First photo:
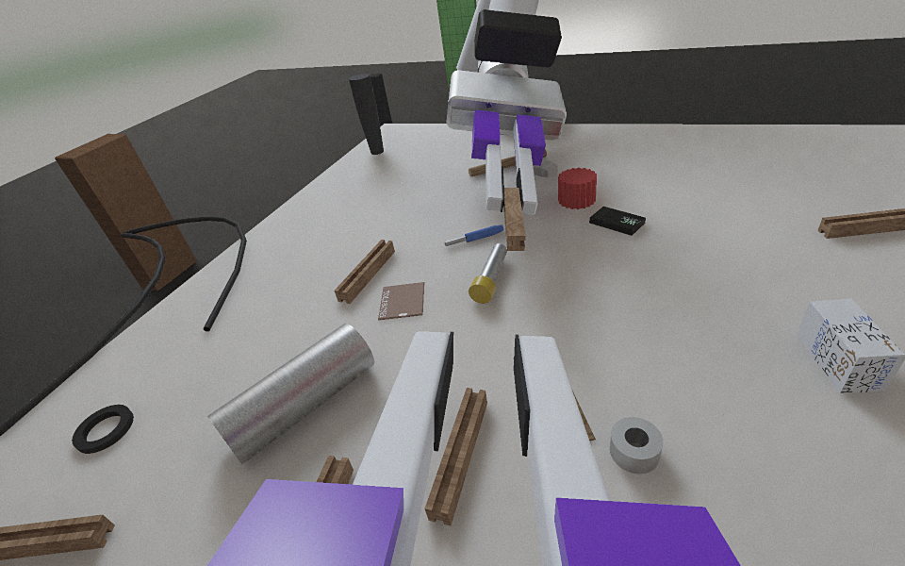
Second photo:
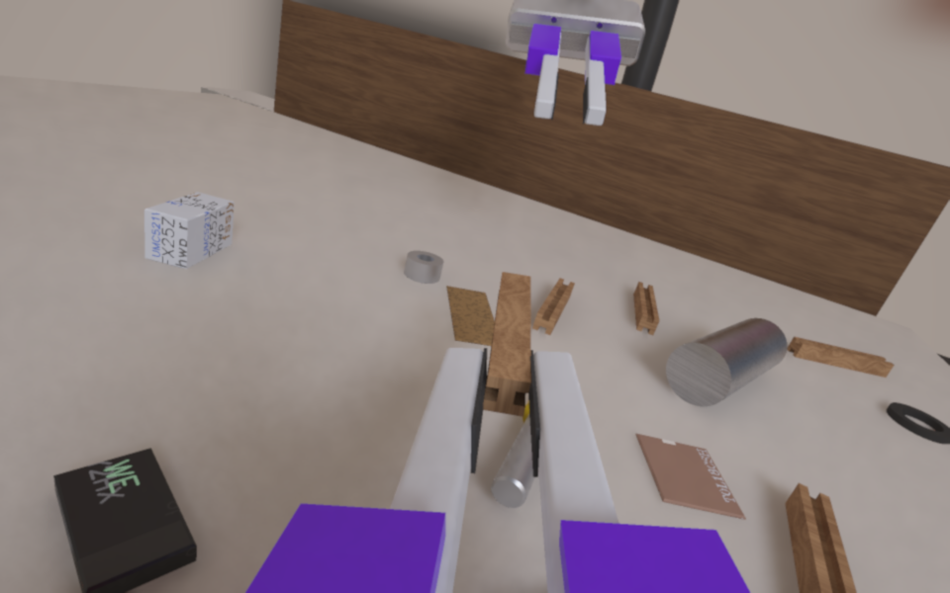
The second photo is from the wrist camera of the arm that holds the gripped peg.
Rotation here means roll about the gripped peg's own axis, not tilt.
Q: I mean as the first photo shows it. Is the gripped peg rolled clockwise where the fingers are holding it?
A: no

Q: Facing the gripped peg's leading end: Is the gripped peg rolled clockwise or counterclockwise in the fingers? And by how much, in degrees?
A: 8 degrees counterclockwise

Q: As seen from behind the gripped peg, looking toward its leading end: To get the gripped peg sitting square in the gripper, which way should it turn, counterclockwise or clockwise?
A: counterclockwise
